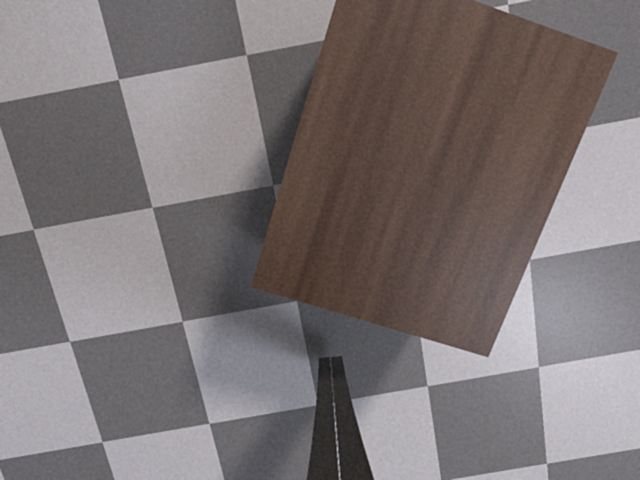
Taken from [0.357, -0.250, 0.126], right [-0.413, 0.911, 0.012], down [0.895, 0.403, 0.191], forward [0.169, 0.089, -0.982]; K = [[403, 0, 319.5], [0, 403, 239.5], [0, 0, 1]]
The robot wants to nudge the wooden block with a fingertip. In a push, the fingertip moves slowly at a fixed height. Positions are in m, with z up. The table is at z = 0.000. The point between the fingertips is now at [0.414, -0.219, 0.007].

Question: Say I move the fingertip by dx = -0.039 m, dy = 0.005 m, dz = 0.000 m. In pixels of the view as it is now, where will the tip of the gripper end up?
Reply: [398, 265]

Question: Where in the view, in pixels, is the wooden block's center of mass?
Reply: [404, 172]

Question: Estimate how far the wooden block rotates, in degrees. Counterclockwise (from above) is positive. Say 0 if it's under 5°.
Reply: 11
